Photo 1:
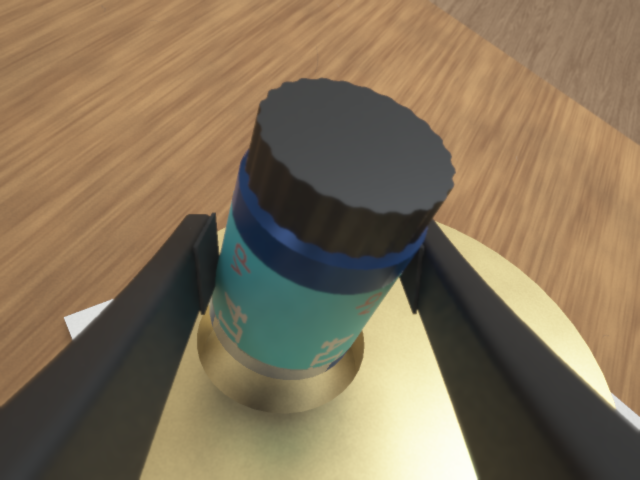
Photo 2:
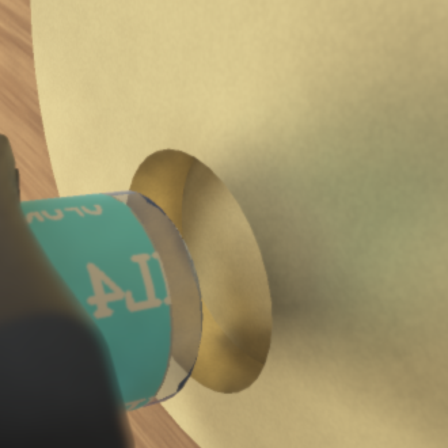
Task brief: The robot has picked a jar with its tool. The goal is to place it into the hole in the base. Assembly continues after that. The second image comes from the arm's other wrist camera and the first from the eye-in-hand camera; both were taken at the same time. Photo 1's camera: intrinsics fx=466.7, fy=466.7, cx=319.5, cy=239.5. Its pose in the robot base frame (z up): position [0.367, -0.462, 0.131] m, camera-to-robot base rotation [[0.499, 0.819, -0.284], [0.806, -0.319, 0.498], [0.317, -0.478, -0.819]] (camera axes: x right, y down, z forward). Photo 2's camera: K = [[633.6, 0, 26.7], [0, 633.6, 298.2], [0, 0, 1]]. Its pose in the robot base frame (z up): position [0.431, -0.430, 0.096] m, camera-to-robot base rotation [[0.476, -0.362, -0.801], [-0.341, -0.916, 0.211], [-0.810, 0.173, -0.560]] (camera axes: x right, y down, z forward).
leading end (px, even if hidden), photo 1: (282, 313)
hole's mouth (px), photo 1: (282, 334)
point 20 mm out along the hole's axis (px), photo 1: (287, 291)
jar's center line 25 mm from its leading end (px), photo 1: (306, 260)
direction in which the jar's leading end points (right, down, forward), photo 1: [-0.29, 0.64, 0.71]
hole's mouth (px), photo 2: (186, 274)
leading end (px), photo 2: (139, 296)
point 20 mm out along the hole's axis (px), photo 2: (99, 302)
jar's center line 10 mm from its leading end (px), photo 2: (95, 304)
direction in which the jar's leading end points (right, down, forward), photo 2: [0.91, -0.16, 0.39]
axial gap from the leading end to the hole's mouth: 12 mm
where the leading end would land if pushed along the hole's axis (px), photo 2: (191, 279)
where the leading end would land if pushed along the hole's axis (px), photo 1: (279, 338)

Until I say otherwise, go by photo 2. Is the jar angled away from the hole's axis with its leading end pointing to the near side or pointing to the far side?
far side

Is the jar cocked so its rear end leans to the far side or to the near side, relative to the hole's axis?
near side

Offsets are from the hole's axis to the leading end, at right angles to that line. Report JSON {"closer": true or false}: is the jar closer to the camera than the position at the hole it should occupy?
{"closer": true}

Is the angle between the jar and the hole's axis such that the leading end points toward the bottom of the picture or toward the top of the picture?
down
